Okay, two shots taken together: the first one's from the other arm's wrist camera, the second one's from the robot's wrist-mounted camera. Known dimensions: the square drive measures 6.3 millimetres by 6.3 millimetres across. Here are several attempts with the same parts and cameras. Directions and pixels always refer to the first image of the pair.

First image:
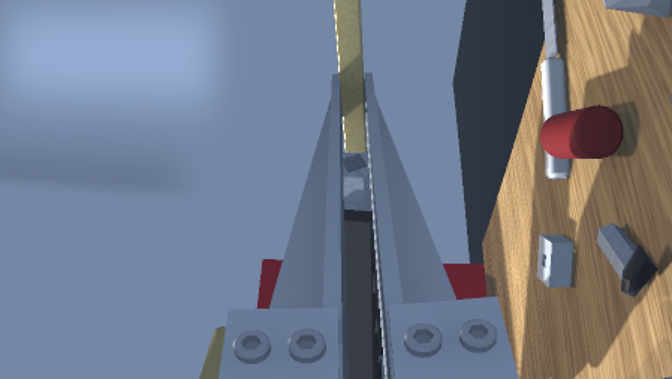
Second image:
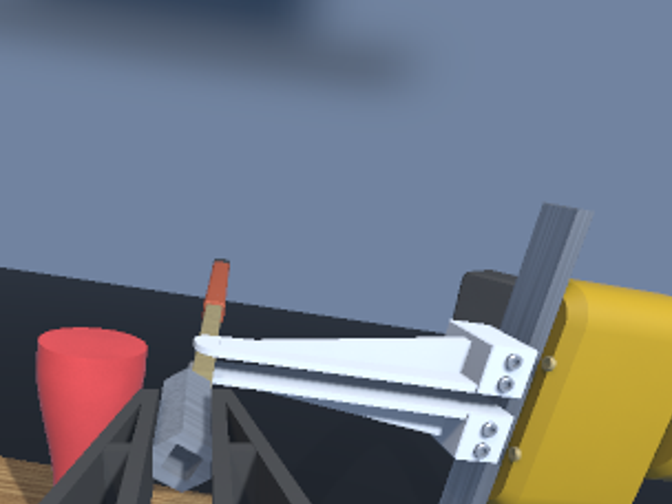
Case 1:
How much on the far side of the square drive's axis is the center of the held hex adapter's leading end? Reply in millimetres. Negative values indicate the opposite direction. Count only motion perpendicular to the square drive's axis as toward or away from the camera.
3.3
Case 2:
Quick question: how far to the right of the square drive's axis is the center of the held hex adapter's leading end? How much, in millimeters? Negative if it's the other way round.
-1.0
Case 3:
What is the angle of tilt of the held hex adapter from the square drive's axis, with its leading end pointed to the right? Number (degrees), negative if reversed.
0

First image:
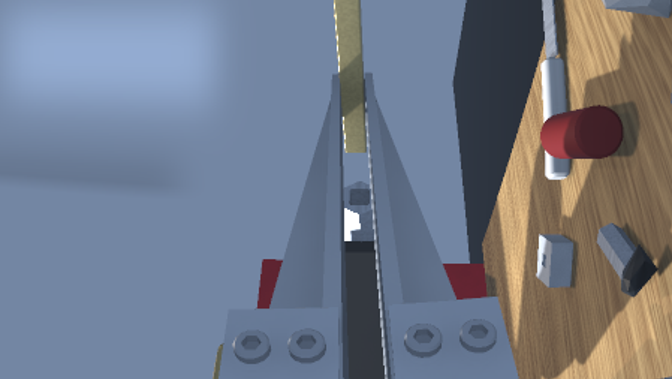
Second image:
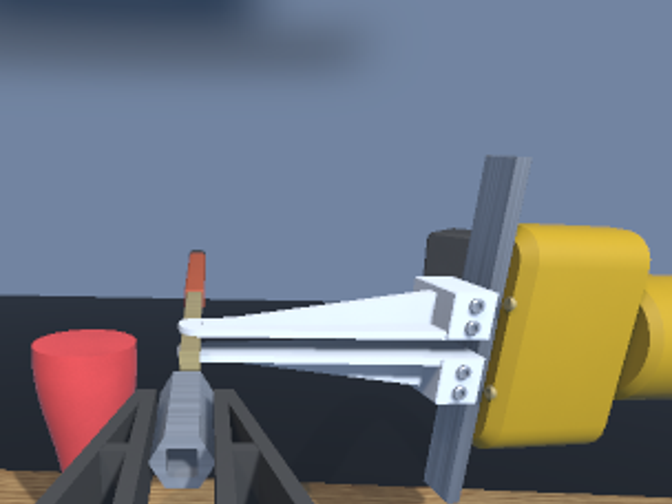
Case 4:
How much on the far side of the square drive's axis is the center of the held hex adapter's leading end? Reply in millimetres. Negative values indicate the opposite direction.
0.0
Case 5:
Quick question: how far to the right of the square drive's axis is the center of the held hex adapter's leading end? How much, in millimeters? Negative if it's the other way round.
0.0
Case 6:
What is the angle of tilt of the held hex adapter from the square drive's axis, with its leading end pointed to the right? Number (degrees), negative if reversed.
0

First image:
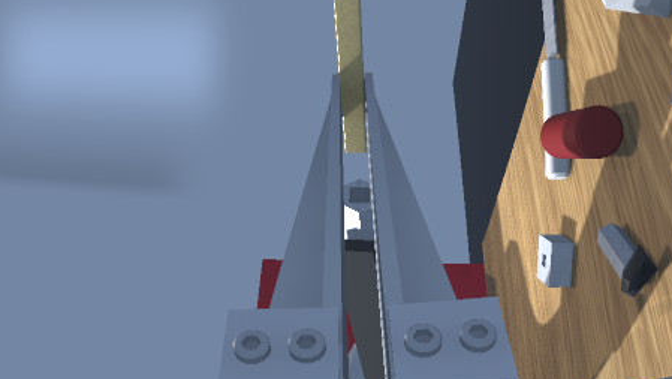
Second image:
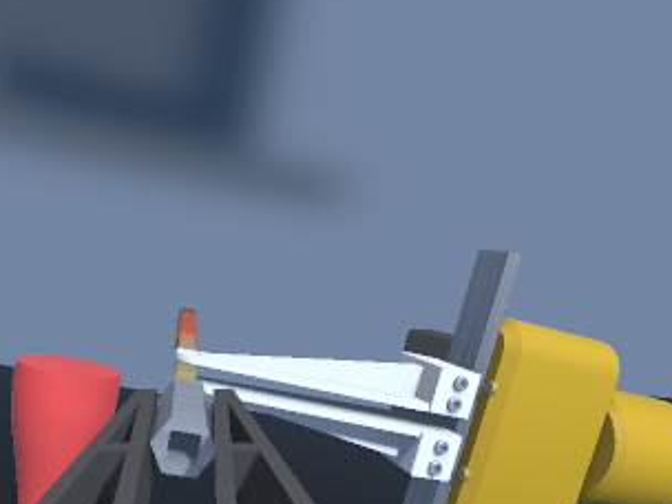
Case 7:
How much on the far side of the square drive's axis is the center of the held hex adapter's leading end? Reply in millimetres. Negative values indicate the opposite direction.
0.0
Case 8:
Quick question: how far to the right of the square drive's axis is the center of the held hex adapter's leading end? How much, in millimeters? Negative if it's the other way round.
0.1
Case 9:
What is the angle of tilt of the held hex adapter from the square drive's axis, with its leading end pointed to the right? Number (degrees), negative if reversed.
0

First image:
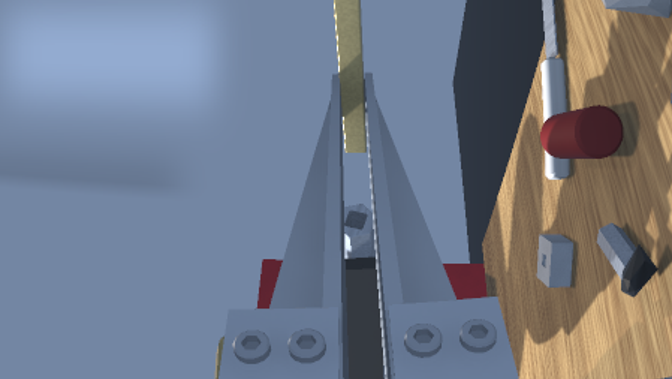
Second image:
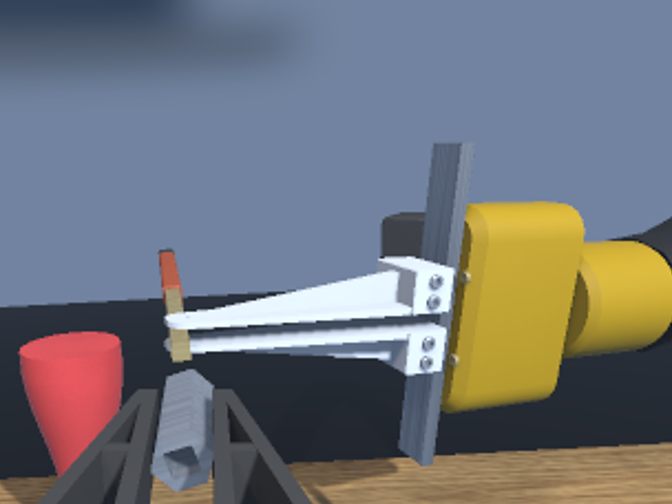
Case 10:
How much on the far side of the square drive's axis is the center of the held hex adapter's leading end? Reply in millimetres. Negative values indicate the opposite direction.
0.2
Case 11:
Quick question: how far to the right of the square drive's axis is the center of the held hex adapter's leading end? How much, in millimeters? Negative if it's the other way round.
-1.7

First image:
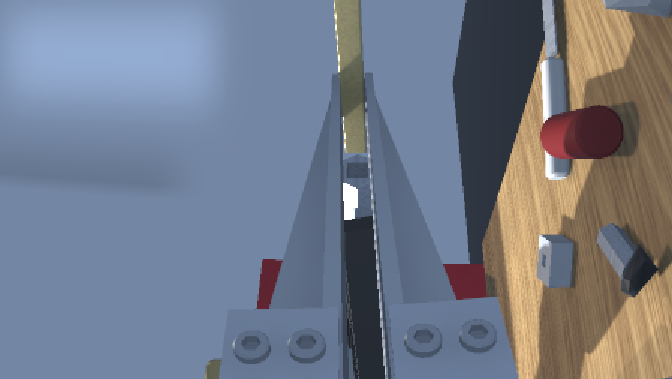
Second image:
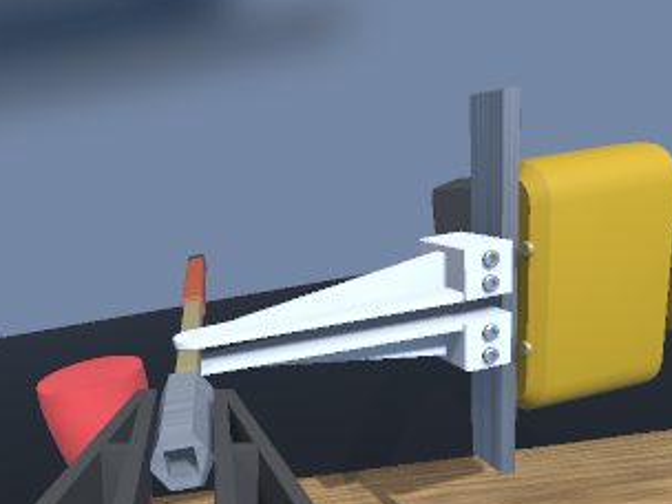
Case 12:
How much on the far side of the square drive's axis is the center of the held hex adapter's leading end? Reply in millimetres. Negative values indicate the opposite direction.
-0.1
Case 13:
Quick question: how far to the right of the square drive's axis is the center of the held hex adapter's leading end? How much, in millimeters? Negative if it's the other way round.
-0.1
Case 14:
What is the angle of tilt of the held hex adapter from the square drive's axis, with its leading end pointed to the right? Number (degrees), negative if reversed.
0

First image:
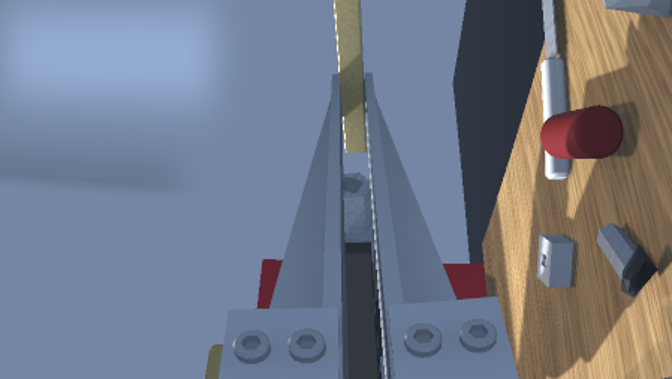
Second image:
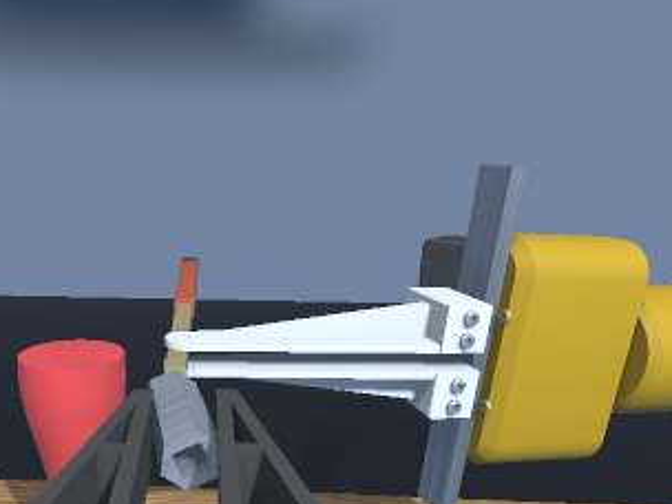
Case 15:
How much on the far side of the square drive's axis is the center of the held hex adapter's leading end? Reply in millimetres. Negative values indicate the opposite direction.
0.4
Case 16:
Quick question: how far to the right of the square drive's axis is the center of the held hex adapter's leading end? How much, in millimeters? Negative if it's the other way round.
-2.6
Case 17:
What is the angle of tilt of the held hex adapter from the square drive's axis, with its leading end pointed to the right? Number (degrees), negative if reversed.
2
